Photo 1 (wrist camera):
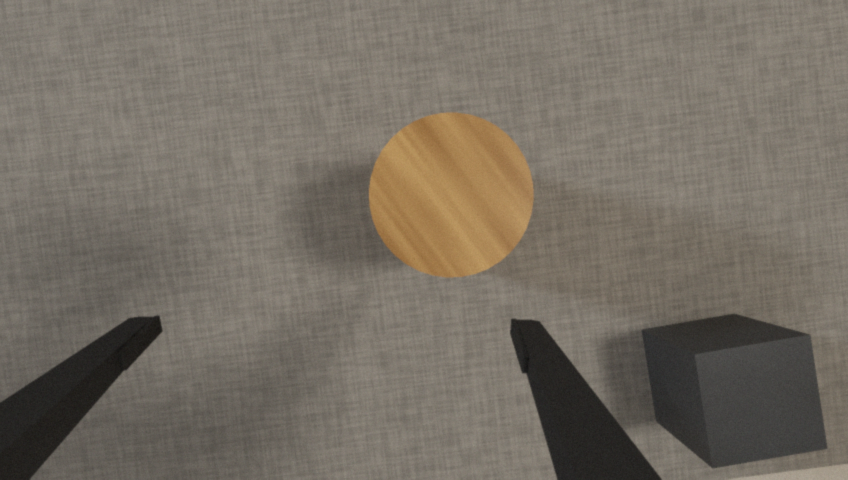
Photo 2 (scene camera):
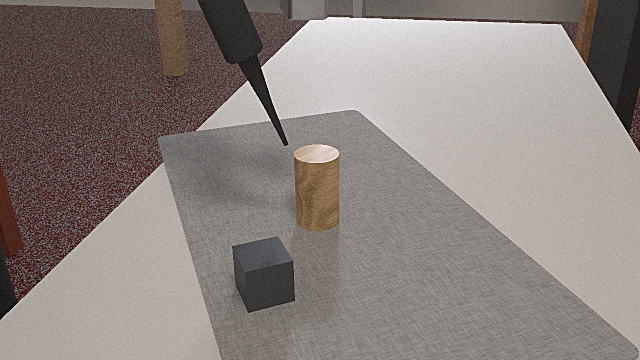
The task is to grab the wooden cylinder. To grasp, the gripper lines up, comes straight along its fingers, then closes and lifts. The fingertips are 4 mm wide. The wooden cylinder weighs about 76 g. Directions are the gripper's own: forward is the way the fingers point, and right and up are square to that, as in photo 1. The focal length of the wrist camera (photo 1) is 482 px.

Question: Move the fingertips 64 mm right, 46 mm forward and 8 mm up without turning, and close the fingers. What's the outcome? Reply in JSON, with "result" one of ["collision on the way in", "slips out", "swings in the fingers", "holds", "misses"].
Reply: {"result": "collision on the way in"}

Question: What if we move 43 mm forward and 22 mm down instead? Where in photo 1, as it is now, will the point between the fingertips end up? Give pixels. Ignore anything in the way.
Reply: (361, 311)

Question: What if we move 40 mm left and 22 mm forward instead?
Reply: (207, 280)
